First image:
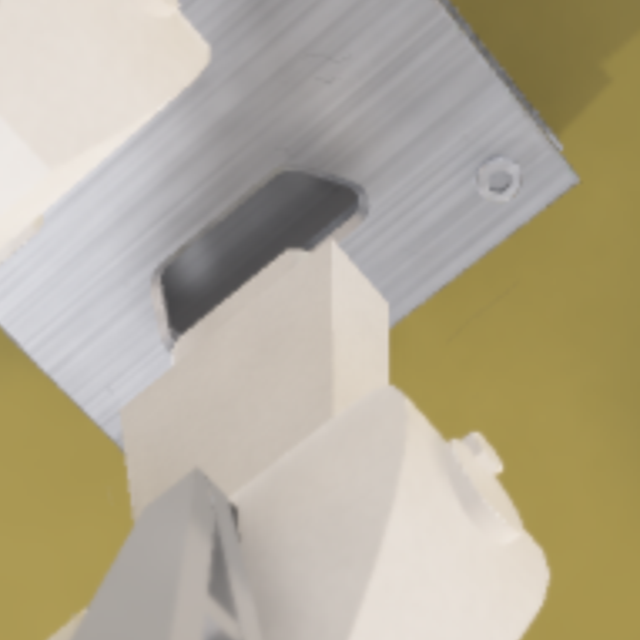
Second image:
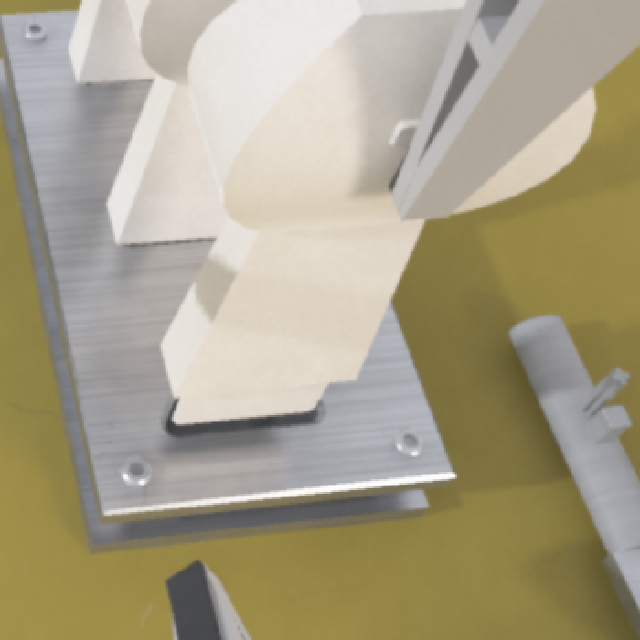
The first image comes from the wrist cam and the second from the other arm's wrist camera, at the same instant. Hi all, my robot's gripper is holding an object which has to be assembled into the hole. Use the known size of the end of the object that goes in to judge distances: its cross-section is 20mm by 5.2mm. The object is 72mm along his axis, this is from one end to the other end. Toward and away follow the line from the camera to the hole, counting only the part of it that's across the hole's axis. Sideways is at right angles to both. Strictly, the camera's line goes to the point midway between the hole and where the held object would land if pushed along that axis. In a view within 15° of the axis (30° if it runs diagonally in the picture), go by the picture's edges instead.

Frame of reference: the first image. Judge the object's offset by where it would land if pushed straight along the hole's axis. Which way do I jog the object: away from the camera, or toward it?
toward
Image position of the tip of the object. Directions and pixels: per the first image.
(249, 313)
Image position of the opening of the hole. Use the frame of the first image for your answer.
(247, 254)
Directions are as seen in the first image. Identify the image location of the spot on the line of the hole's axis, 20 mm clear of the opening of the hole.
(252, 337)
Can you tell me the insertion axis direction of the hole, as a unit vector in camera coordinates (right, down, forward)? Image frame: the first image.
[0.01, -0.52, 0.86]
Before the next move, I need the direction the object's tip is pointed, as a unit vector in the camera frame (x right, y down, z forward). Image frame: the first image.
[0.01, -0.52, 0.86]
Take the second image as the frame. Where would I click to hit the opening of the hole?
(240, 402)
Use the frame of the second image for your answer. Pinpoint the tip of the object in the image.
(238, 402)
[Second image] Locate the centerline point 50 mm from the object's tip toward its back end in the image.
(358, 154)
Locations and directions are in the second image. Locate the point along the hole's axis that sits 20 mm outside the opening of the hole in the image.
(278, 324)
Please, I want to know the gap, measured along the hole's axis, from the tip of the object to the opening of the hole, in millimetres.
5.5 mm
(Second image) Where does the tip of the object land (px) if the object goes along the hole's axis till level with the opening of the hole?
(229, 421)
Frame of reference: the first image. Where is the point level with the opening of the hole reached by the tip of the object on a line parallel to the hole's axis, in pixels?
(248, 291)
